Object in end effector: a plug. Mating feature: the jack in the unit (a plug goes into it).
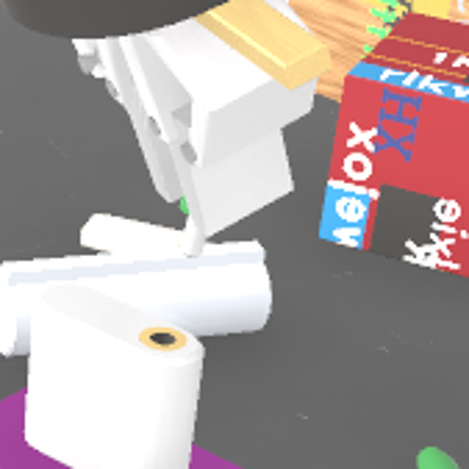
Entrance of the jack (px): [163, 338]
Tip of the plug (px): [189, 254]
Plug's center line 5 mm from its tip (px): [195, 235]
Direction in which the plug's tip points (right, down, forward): [-0.23, 0.85, 0.48]
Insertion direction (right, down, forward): [-0.07, 0.83, 0.55]
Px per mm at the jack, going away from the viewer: 2.0
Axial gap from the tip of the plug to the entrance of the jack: 22 mm
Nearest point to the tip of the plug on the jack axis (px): [172, 255]
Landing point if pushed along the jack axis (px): [179, 337]

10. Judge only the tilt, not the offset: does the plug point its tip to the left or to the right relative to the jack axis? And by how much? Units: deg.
Hard to tell from this view: probably between 20 degrees left and 10 degrees right. I'd look again from closer, or from another side.

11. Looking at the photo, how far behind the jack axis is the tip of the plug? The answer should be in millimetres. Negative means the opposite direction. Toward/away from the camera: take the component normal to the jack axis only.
2

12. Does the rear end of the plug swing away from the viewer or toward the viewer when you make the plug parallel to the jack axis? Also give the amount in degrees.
Can't tell exactly from this view: probably between 13 degrees toward and 20 degrees away. A closer look or another angle would help.
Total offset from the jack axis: 4 mm
